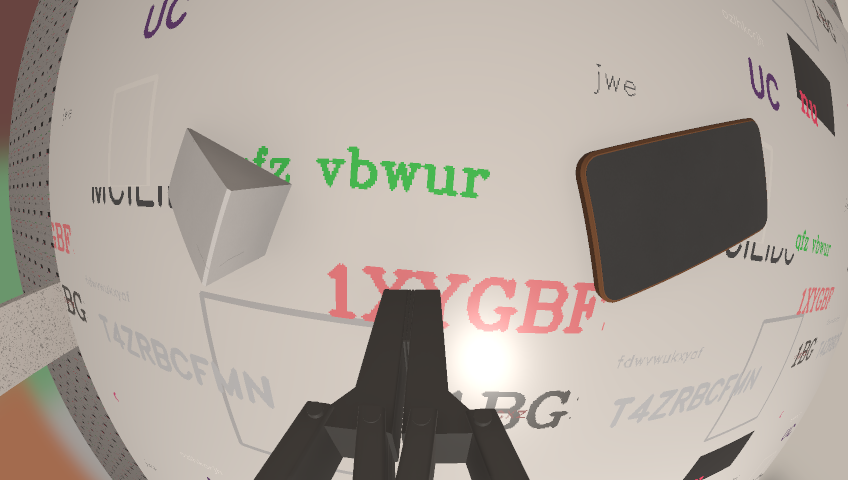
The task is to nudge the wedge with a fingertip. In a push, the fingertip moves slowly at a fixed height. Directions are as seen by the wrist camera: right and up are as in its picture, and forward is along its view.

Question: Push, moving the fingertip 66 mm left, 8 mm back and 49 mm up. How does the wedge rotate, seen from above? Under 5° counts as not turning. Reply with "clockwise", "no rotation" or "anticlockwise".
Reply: anticlockwise
